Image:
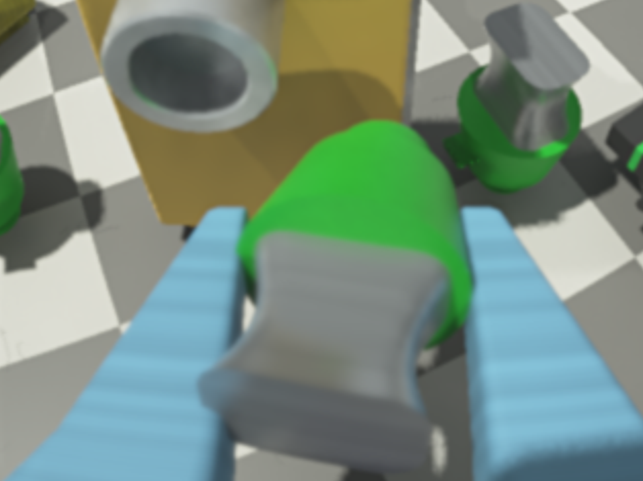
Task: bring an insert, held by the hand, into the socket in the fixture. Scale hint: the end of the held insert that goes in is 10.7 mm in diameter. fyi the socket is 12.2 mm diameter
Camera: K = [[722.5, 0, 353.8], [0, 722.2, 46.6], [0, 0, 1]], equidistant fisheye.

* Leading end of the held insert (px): (384, 159)
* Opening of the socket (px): (186, 78)
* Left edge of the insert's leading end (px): (338, 149)
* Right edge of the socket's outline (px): (247, 83)
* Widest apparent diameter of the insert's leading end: 95 px
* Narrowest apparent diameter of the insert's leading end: 74 px
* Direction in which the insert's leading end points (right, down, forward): [0.19, -0.47, 0.86]
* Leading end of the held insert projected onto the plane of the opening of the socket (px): (384, 145)

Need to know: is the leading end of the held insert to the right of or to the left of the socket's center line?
Right

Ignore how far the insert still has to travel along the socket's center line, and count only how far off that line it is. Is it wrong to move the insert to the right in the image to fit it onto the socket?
Yes

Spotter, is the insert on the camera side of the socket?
No

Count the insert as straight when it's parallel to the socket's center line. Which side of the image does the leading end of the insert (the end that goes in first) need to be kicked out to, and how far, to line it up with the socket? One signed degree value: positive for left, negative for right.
12.9°

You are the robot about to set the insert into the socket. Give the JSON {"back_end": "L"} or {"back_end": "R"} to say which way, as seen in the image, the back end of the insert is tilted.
{"back_end": "L"}

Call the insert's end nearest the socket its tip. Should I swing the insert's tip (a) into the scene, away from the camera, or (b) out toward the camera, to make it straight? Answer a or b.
b
